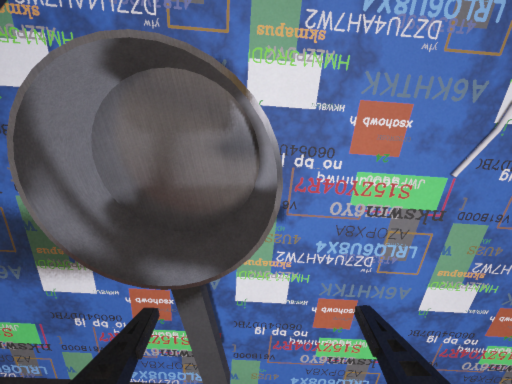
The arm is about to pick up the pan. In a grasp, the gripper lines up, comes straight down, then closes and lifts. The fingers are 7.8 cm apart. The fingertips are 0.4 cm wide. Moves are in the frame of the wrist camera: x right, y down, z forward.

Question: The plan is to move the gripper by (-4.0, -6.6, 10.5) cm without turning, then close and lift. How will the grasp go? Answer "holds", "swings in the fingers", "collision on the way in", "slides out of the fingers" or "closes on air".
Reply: collision on the way in

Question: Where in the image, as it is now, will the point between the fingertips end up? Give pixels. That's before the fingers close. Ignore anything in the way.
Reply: (206, 168)

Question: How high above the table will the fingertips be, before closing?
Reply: 1.4 cm

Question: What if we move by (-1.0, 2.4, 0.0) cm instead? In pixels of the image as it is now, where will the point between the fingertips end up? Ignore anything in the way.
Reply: (232, 370)

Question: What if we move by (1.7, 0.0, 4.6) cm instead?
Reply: (286, 274)

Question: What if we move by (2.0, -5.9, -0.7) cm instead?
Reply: (311, 161)

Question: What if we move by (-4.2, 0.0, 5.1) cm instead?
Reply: (185, 271)
